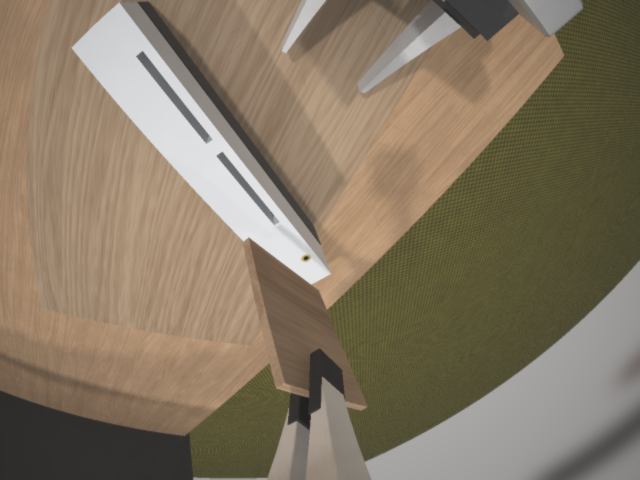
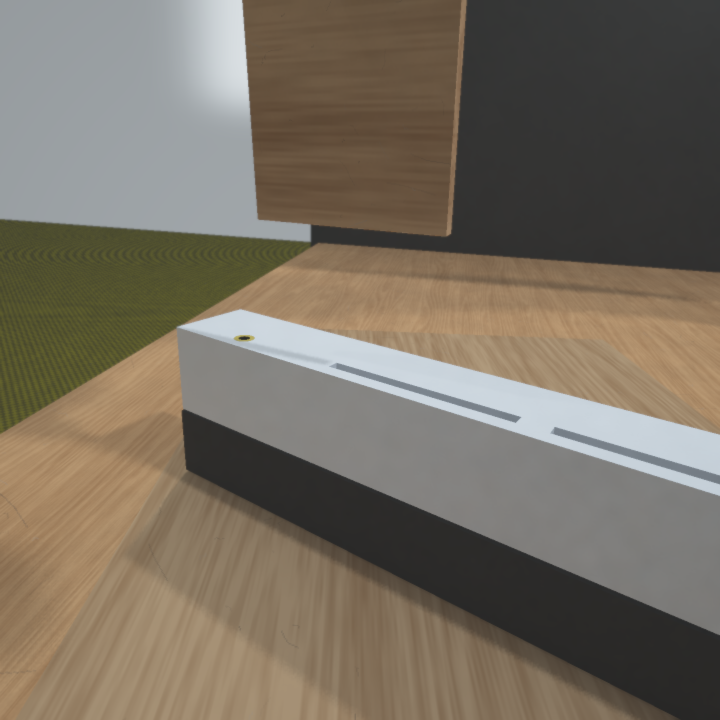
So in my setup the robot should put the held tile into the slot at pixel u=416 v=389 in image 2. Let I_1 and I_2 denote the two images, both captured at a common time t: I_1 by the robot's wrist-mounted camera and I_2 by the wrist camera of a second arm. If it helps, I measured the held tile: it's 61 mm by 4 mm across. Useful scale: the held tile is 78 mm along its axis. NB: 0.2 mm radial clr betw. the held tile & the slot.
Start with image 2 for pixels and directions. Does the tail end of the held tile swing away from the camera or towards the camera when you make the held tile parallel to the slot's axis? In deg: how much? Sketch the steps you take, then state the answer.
If it were straight, the held tile would be seen about 83° from end-on
It's seen about 80° from end-on
Its tail end leans 83 - 80 = 3° towards the camera, so its leading end points away from the camera
=> 3° away
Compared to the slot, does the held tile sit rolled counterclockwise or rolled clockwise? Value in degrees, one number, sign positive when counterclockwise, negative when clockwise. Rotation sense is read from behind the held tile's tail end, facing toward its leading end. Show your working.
Across its leading end, its midline runs from (261, 218) to (448, 235)
Matched to the slot, that would run from (269, 217) to (442, 238)
So it's rolled about 8° counterclockwise
=> 8
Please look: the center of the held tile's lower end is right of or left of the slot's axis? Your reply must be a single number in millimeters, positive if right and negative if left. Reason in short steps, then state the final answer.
Leading end at (347, 226), slot at (416, 389)
Gap along the axis ≈ 44.0 mm
Pushed straight in, it lands at (342, 367)
Its miss has a component of 75.0 px left
Scale that way ≈ 3.27 px/mm
Offset = 75.0 / 3.27 = 22.9 mm
=> -22.9
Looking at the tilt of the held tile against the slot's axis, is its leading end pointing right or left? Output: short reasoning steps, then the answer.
Leading end at (347, 226)
50 mm back along its center line: (346, 27)
If it were straight, that would be at (354, 28)
The difference has a component of 7.8 px left
At about 3.9 px/mm, that's 7.8 / 3.9 = 2.0 mm
Its tail end leans asin(2.0 / 50) = 2° that way, so its leading end points right
=> Right
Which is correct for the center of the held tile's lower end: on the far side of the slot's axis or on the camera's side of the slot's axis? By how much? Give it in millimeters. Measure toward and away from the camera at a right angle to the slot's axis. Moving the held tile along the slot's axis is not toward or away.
14.2 mm to the far side
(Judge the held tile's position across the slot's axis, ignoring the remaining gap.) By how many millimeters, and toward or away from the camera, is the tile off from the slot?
14.2 mm away from the camera.
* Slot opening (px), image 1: (250, 191)
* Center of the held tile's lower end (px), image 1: (284, 268)
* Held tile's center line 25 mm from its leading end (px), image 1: (295, 303)
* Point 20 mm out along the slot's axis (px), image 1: (252, 210)
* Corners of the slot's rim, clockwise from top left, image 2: (328, 366), (336, 362), (521, 417), (515, 423)
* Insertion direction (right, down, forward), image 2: [-0.04, 0.93, 0.36]
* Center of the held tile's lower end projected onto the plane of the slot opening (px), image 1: (273, 220)
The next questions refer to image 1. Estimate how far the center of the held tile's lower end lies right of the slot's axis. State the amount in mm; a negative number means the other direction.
11.0
